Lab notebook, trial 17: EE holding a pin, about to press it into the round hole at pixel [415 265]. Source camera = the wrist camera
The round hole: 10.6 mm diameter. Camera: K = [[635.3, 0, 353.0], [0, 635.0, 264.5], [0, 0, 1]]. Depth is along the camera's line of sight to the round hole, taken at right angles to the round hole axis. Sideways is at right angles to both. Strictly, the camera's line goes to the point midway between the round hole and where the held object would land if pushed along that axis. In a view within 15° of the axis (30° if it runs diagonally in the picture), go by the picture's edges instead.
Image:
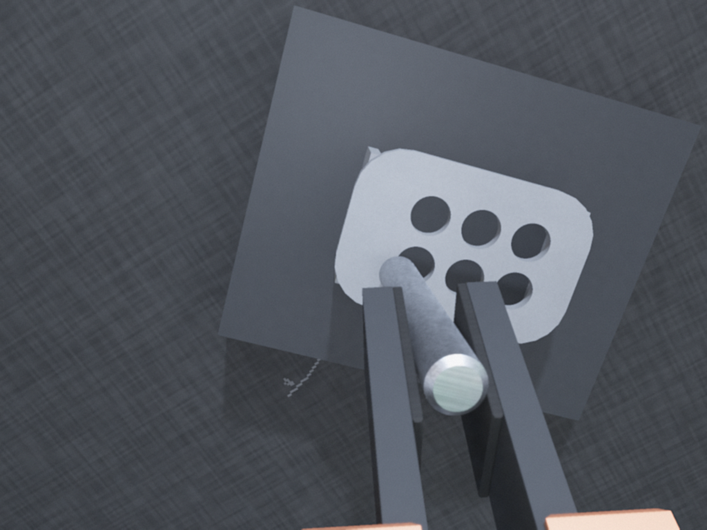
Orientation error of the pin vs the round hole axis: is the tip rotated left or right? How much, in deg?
left, 3 degrees

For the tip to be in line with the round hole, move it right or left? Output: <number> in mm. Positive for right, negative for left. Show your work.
Tip at [397, 273], round hole at [415, 265]
Gap along the axis ≈ 2.1 mm
Pushed straight in, it lands at [396, 271]
Its miss has a component of 19.4 px left
Scale that way ≈ 3.78 px/mm
Offset = 19.4 / 3.78 = 5.1 mm
Answer: 5.1

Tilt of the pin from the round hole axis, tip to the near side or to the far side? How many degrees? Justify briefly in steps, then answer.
Tip at [397, 273]
50 mm back along its center line: [430, 336]
If it were straight, that would be at [423, 353]
The difference has a component of 12.8 px to the near side
At about 4.93 px/mm, that's 12.8 / 4.93 = 2.6 mm
Its tail end leans asin(2.6 / 50) = 3° that way, so its tip points to the far side
Answer: far side, 3 degrees

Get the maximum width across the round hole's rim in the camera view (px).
40 px

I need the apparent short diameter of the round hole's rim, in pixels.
38 px

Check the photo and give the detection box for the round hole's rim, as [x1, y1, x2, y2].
[395, 246, 434, 284]

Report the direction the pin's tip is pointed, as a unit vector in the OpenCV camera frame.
[-0.06, -0.22, 0.97]

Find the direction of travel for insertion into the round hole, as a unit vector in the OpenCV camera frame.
[-0.03, -0.28, 0.96]

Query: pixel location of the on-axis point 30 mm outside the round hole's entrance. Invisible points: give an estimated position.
[432, 304]

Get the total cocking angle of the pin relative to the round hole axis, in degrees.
4 degrees
